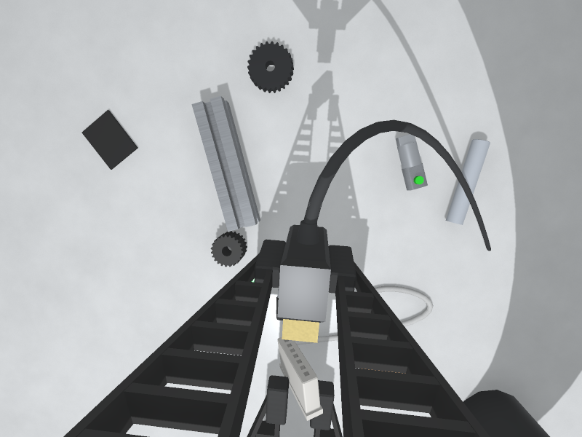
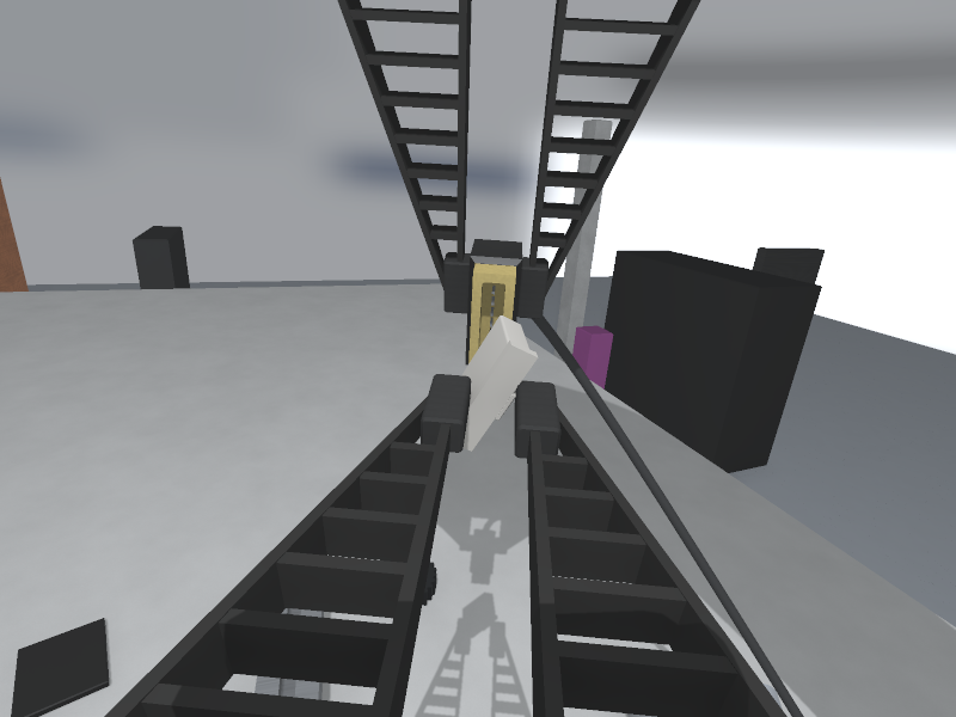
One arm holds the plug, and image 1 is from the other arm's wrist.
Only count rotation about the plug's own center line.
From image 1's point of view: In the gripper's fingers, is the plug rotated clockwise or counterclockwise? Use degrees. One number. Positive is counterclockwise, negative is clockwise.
27
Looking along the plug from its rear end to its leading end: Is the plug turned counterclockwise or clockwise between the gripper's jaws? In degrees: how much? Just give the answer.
Clockwise, 27°
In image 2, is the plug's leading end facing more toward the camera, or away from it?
Away
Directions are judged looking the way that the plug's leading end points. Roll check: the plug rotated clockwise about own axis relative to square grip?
Yes
